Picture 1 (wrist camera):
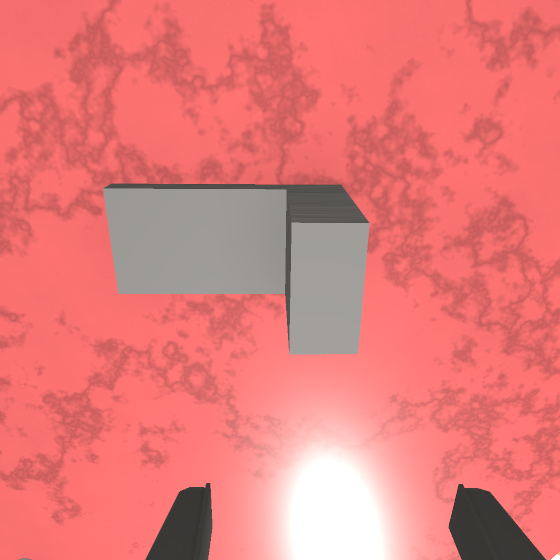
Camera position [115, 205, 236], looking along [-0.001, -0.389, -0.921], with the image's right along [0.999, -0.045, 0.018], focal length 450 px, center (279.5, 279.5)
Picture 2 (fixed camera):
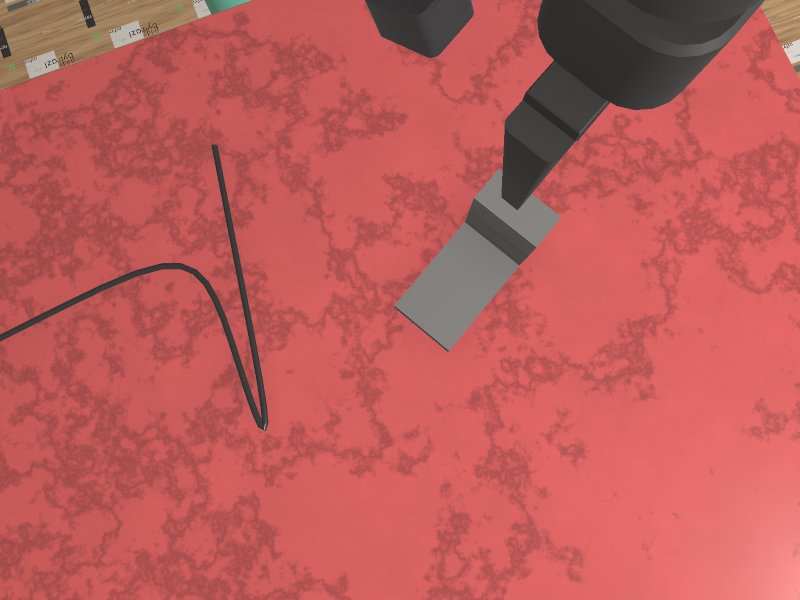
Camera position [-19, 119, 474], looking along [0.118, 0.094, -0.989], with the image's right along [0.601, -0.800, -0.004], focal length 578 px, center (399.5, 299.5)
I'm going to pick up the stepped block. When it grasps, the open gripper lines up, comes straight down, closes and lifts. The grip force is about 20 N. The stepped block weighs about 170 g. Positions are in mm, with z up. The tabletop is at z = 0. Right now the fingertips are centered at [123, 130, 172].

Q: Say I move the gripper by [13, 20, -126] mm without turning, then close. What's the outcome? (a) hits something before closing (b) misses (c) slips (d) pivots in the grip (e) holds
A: e

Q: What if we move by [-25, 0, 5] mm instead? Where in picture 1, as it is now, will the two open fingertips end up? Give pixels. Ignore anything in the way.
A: [69, 535] and [325, 535]
